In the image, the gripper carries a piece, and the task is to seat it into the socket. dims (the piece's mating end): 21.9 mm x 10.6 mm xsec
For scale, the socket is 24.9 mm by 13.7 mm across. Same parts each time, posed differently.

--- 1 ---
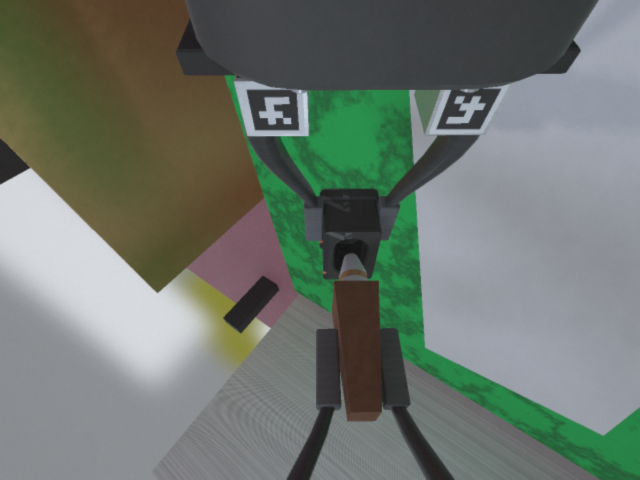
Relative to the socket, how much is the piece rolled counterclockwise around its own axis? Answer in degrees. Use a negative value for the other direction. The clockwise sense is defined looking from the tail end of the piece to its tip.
0

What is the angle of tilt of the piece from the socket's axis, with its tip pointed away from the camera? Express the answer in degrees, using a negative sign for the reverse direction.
0

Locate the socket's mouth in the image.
(350, 257)

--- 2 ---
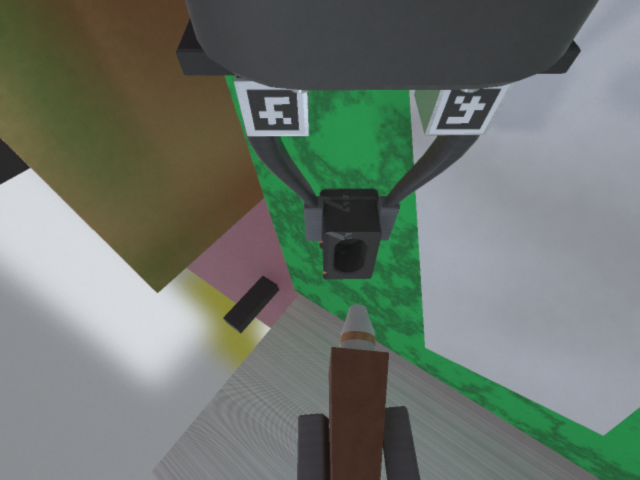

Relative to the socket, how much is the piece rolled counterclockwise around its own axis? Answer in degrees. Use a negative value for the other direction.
-1

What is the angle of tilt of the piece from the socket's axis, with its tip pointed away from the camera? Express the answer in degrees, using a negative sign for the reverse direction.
-1

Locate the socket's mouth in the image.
(350, 257)

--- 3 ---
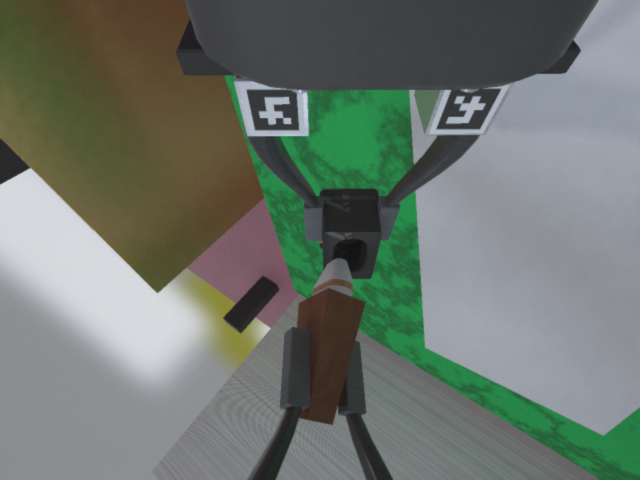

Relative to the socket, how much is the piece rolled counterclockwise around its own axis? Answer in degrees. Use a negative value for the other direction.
-30

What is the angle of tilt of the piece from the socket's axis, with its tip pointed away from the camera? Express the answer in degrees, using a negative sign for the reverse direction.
-8

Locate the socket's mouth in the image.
(350, 257)

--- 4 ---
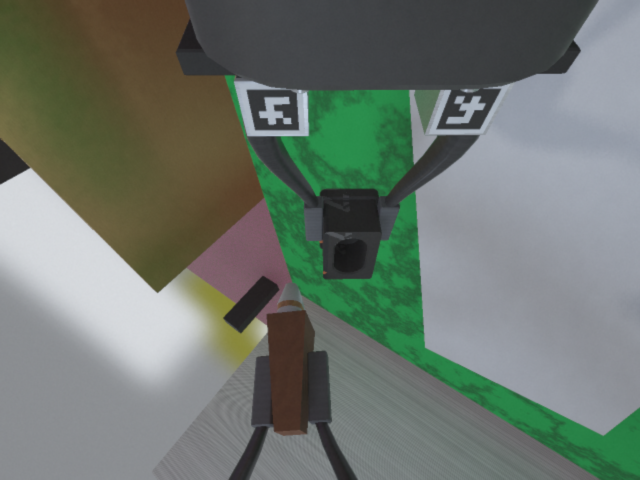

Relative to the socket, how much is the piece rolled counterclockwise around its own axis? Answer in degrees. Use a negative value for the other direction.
+8

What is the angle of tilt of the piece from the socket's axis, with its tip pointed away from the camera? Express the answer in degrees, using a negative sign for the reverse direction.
-2

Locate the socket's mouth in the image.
(350, 257)

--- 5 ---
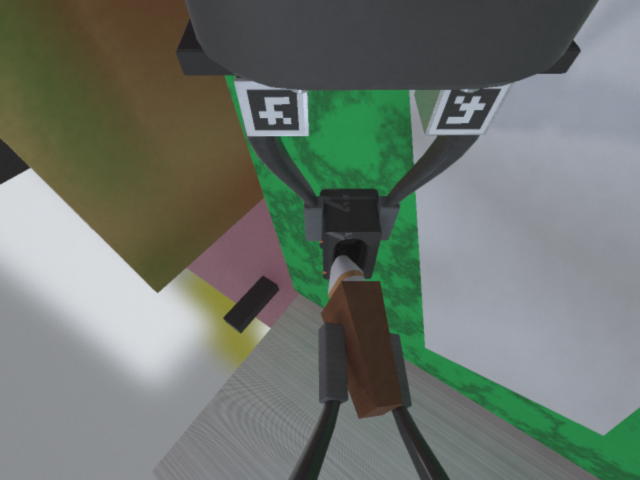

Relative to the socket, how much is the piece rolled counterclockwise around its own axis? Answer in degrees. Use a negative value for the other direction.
-18

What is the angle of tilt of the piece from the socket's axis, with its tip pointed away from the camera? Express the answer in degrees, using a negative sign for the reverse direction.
-1

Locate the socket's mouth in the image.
(350, 257)

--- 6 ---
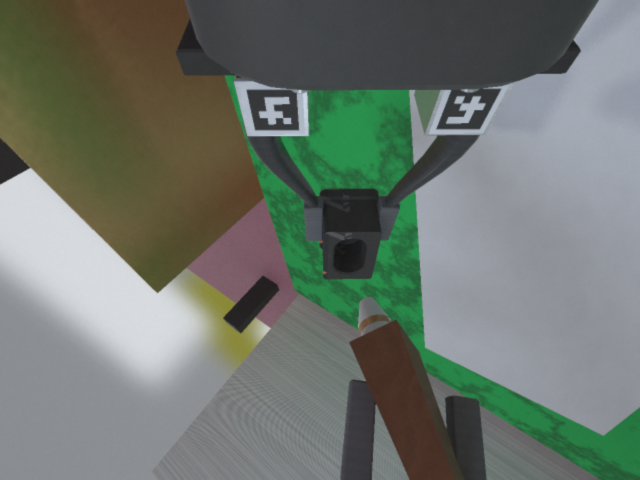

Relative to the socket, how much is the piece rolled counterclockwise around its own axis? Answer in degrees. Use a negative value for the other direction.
+28

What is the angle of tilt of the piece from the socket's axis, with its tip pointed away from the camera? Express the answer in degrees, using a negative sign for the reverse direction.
+9

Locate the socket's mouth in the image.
(350, 257)

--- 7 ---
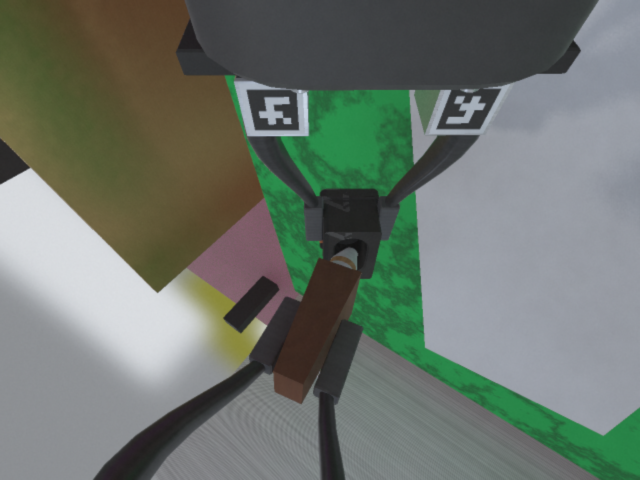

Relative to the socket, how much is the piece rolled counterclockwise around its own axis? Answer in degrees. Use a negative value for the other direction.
-3

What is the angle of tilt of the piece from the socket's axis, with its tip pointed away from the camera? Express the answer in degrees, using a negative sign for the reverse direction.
+13

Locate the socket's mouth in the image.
(350, 257)

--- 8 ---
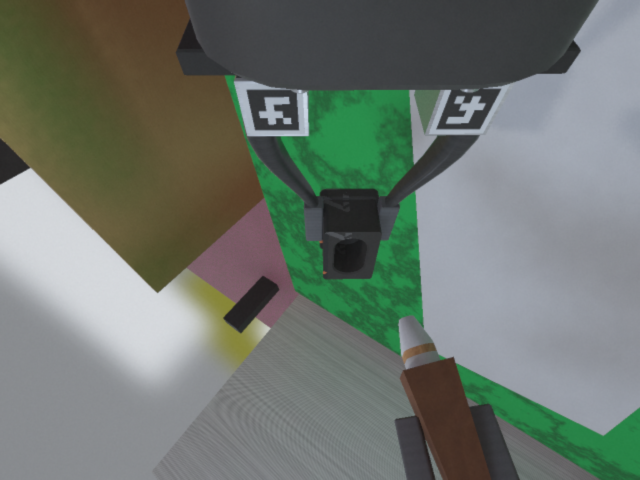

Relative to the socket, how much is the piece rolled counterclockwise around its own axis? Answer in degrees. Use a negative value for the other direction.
+11

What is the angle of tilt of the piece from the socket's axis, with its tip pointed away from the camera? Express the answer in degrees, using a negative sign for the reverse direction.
-10

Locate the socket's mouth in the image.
(350, 257)
